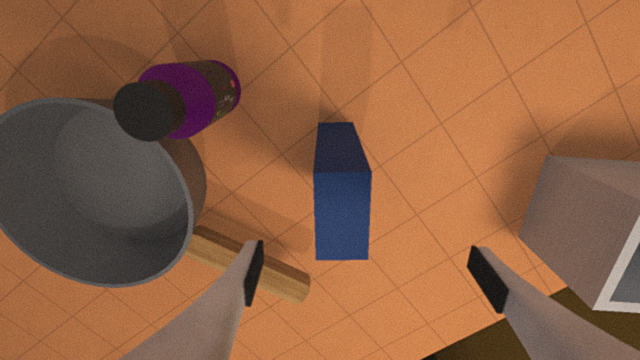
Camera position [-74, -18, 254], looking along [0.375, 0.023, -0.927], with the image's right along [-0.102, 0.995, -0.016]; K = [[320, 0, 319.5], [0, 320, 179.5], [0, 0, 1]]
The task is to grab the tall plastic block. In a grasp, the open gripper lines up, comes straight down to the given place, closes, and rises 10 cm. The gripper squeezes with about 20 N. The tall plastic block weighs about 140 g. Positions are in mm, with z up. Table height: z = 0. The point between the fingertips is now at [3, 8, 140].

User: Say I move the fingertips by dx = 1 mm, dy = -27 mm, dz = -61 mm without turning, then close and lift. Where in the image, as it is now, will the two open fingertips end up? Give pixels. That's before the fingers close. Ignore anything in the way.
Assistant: [236, 188] and [380, 192]

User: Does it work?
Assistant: Yes

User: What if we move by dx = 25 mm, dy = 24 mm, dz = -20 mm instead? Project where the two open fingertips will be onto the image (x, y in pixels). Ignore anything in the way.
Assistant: [316, 273] and [485, 278]

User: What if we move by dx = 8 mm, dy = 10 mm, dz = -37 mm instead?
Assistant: [293, 224] and [453, 228]
